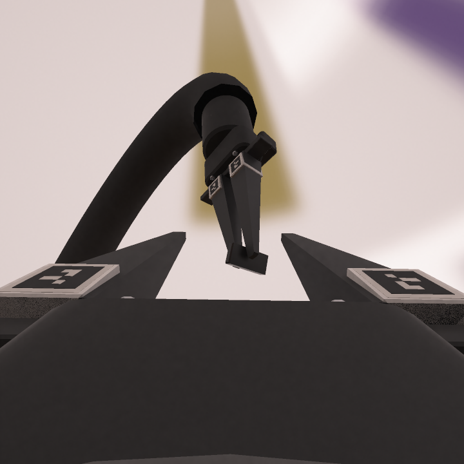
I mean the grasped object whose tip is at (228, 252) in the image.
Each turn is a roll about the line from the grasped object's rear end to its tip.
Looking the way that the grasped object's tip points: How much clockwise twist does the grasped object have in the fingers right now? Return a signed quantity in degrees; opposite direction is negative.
-27
